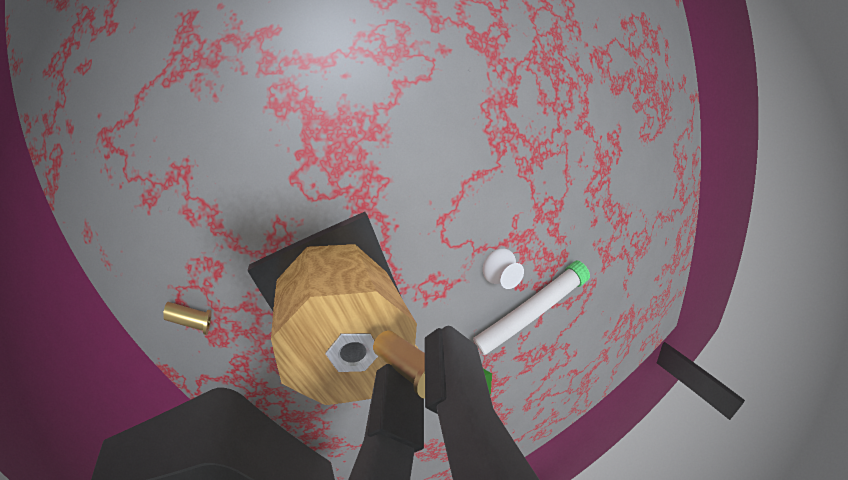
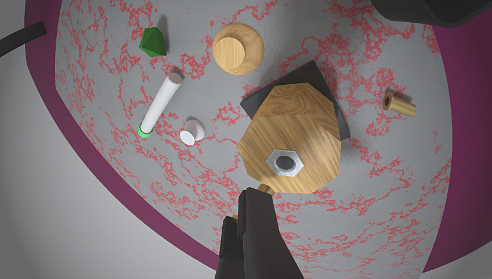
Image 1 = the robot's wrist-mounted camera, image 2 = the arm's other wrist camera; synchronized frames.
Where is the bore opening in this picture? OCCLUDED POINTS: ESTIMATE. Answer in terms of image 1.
[353, 354]
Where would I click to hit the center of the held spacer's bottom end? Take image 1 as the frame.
[385, 343]
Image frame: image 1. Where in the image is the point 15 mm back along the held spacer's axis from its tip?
[408, 360]
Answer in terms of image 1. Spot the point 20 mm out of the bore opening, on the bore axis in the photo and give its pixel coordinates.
[362, 385]
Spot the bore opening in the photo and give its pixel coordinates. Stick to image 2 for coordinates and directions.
[284, 164]
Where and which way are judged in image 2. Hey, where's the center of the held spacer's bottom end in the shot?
[267, 189]
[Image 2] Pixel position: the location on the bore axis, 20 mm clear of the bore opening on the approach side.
[279, 187]
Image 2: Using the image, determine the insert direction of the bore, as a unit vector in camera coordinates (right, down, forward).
[0.31, -0.58, 0.76]
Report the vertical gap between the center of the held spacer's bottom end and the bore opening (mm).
11
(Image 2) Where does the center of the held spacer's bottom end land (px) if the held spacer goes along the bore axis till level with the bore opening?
[271, 177]
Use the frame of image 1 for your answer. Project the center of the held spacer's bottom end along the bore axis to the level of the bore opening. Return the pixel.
[378, 328]
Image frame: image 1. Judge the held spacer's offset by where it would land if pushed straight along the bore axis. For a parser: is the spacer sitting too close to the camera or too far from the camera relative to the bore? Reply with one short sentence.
It is too close to the camera.
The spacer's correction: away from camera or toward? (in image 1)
Away from the camera.
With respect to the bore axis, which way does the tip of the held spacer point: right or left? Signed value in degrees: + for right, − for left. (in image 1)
-21
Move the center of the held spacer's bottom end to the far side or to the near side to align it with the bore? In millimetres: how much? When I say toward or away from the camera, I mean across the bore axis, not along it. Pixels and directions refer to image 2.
16 mm to the near side
